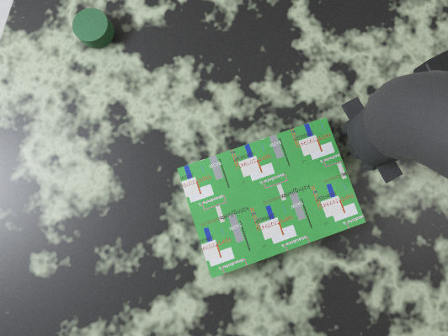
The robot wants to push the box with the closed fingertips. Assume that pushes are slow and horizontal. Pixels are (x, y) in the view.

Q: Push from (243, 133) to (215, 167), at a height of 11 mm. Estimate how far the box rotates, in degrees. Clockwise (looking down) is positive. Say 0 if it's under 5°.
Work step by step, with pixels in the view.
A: In the view, it goes mostly down.
The center of mass is at (270, 195).
The push's line passes left of the center of mass.
Pushing down, left of the center of mass, turns it counterclockwise.
Answer: -15
